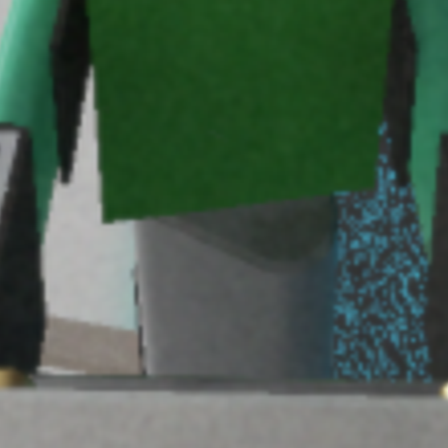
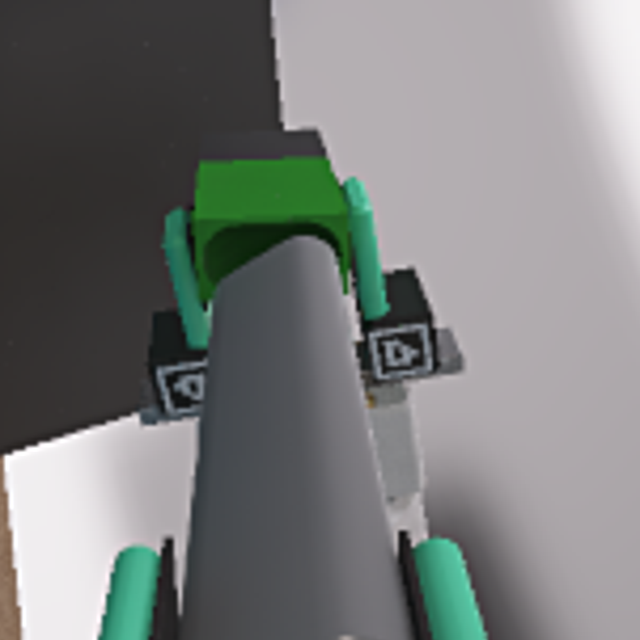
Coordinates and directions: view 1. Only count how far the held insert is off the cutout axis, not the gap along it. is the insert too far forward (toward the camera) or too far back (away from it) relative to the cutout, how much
too far forward, 3 mm
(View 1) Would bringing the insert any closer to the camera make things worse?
Yes
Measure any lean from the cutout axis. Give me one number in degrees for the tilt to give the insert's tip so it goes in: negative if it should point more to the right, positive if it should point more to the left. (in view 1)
-2°
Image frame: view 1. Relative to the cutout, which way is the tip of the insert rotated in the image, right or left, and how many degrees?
Left, 2 degrees
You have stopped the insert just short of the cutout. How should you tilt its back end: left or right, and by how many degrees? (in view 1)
Left, 2°
